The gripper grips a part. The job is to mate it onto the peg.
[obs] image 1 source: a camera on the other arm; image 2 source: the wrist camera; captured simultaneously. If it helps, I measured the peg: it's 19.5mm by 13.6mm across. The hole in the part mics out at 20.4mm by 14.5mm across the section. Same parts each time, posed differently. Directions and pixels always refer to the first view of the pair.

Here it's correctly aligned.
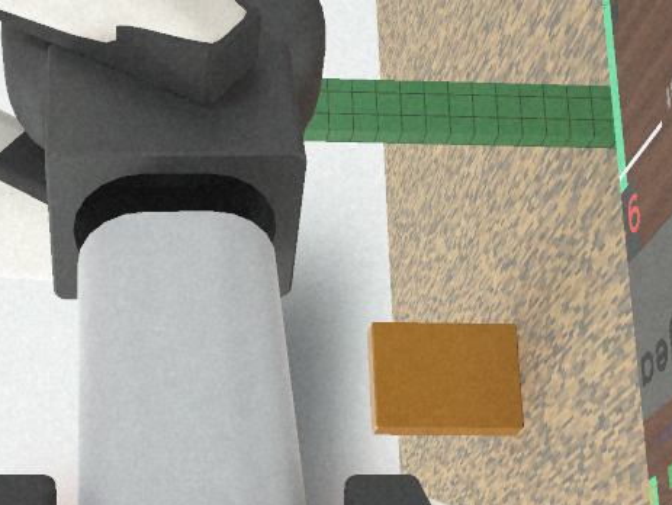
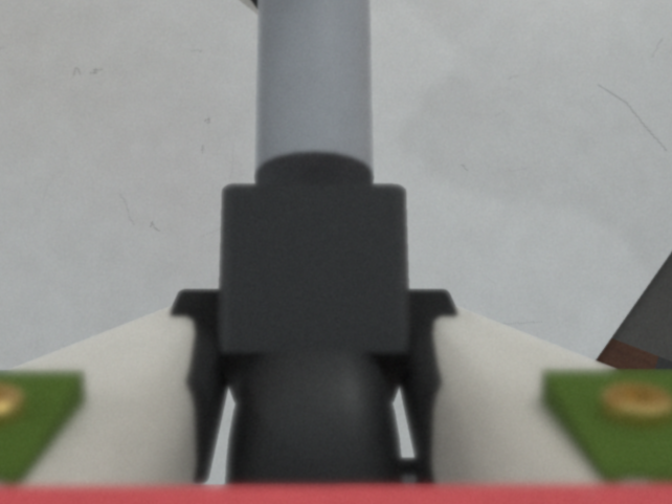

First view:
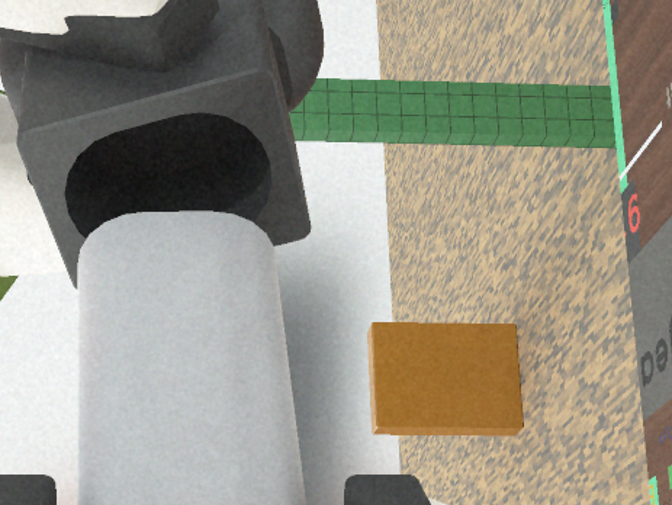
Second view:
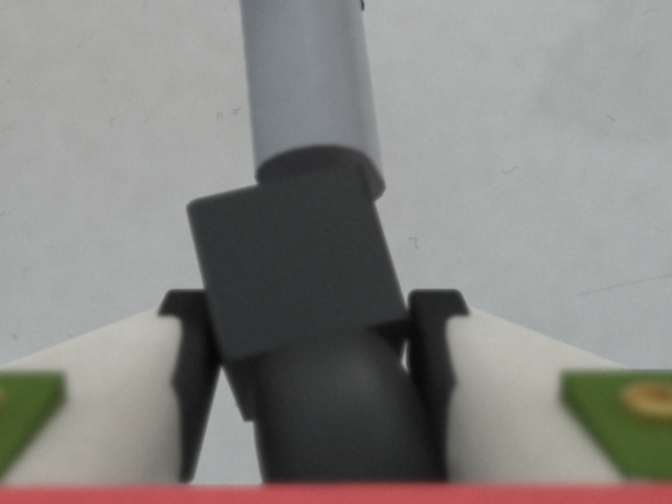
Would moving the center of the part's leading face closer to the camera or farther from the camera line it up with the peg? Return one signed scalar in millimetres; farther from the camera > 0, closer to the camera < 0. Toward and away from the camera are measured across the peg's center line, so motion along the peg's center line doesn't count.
5
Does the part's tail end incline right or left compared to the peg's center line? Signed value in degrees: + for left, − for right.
0
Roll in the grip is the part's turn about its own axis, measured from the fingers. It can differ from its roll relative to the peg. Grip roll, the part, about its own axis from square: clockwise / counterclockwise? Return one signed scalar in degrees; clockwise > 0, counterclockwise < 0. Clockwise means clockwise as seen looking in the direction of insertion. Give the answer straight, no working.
-2
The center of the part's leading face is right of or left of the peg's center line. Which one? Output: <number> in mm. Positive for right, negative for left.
0
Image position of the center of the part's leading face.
(168, 188)
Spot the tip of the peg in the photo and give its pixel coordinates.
(177, 265)

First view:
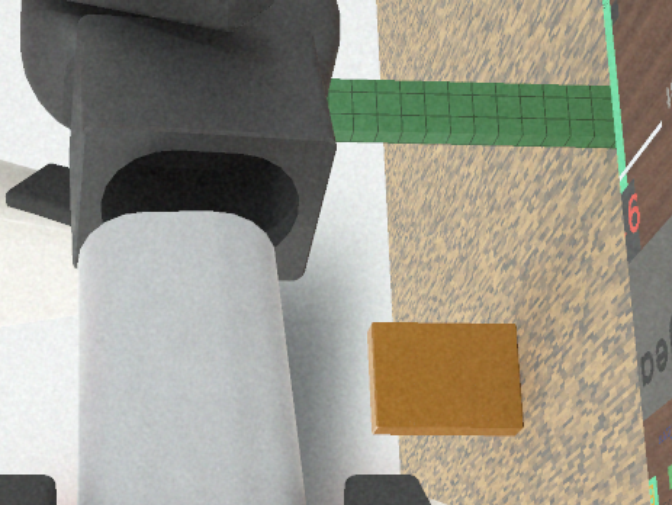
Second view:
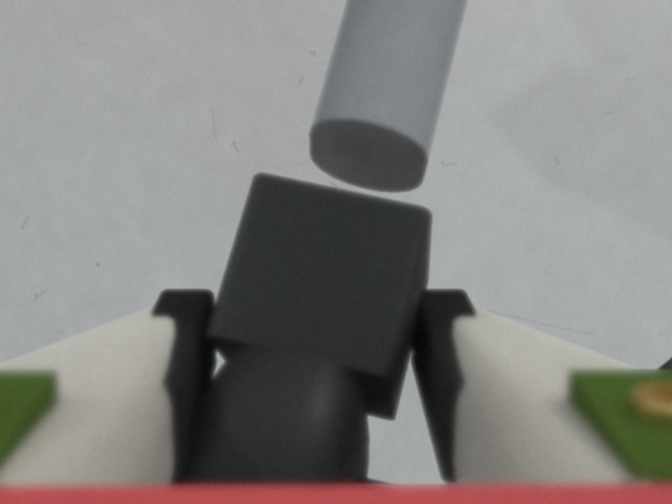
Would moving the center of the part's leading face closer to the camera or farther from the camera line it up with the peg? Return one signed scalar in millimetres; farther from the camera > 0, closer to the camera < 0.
0
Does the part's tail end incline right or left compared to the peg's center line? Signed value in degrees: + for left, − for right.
1
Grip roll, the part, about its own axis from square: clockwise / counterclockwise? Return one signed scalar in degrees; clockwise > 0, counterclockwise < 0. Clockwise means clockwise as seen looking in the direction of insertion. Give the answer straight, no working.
-6
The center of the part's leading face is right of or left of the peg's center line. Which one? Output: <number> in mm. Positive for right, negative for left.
3
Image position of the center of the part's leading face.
(200, 209)
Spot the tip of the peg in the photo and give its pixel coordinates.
(177, 265)
